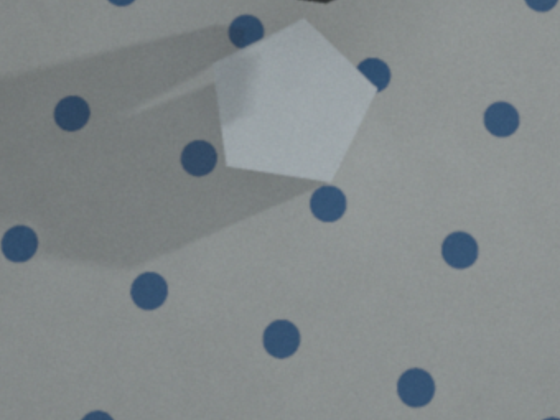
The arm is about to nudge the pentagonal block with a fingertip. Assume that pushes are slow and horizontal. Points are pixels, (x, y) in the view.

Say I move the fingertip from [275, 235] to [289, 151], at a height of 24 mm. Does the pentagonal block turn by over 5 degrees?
No.
